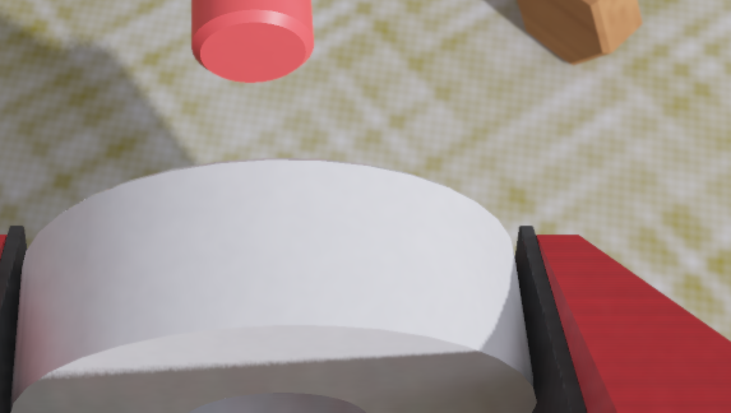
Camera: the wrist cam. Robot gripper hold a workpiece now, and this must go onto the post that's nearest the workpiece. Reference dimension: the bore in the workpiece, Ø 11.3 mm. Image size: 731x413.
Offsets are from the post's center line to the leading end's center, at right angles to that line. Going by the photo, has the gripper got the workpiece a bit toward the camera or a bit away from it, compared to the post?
A bit away from the camera, 1 mm.
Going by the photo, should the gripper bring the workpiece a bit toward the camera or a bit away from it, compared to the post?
A bit toward the camera, 1 mm.
